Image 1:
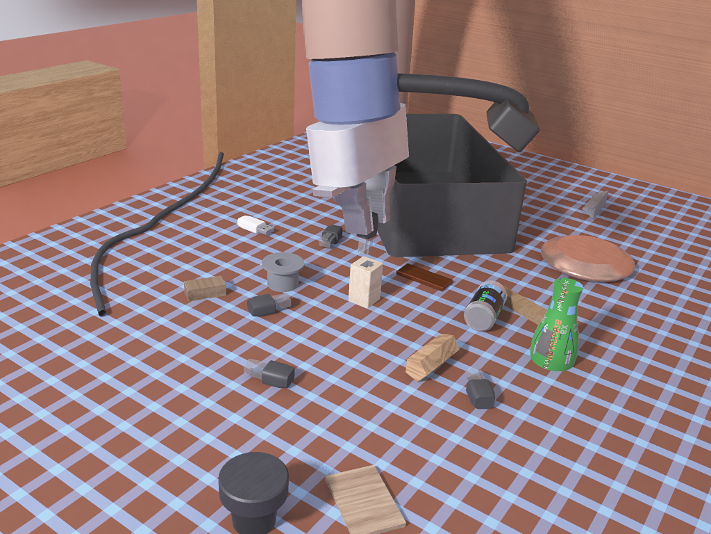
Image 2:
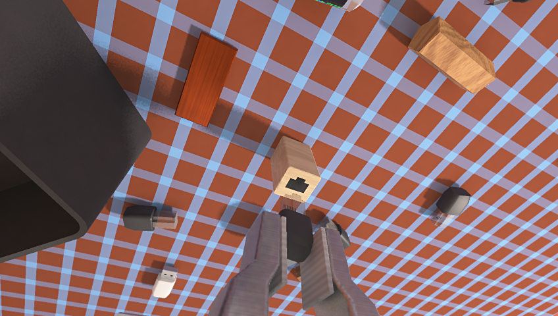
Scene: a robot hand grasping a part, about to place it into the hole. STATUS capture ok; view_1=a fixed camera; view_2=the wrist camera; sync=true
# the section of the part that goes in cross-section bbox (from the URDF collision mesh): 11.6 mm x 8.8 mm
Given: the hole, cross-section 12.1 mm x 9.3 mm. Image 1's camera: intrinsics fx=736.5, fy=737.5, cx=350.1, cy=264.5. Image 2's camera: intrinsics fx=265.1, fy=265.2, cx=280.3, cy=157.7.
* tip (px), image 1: [364, 252]
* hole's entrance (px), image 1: [366, 263]
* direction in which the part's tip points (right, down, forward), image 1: [-0.12, 0.92, 0.38]
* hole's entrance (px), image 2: [297, 185]
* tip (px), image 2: [292, 201]
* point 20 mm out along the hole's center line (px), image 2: [302, 210]
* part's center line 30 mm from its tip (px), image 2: [293, 244]
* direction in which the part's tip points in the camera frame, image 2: [0.03, -0.50, 0.87]
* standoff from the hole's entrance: 9.0 mm
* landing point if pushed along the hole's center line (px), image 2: [290, 190]
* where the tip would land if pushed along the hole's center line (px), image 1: [363, 261]
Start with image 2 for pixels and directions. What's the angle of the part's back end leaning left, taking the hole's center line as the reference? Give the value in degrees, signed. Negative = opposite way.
6
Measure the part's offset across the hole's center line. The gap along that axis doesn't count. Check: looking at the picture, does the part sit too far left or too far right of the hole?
Too far left
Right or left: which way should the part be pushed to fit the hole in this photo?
It should be pushed to the right.
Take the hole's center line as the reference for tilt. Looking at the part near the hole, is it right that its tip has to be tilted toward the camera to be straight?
Yes
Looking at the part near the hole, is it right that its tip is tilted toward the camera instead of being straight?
No
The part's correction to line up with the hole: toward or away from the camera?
Toward
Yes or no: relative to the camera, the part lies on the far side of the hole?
Yes
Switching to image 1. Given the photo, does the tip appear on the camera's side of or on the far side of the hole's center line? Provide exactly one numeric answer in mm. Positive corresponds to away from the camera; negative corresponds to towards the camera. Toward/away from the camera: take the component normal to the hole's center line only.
3.9
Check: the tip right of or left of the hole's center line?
left
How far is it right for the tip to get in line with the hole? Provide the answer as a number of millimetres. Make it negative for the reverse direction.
3.1
